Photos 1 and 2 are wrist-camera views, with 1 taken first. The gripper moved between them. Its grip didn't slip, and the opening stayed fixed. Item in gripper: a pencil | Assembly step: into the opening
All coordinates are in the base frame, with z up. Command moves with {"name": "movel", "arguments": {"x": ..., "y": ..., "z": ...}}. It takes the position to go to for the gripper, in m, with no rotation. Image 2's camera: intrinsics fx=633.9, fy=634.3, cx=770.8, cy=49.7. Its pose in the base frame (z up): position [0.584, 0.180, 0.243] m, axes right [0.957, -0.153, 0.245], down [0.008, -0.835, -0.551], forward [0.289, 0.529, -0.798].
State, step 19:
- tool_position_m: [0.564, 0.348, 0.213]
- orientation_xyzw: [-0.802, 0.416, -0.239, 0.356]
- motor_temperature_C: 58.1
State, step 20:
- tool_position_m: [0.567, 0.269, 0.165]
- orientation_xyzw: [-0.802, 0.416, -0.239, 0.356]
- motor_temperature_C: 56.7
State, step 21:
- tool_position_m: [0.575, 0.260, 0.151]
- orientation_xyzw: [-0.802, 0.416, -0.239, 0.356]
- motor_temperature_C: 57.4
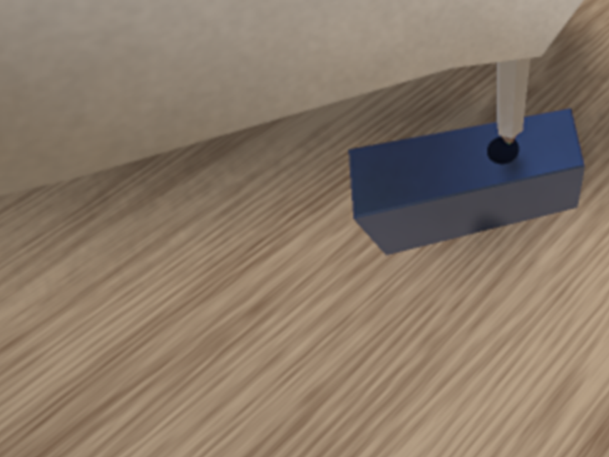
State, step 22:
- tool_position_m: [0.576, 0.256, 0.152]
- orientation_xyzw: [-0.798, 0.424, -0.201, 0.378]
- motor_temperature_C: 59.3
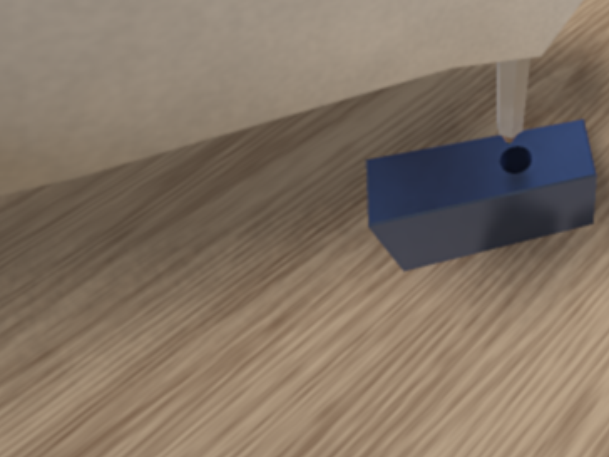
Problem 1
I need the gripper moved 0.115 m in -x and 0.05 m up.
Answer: {"name": "movel", "arguments": {"x": 0.461, "y": 0.256, "z": 0.202}}
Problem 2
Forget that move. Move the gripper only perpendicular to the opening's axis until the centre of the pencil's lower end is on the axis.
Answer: {"name": "movel", "arguments": {"x": 0.578, "y": 0.252, "z": 0.152}}
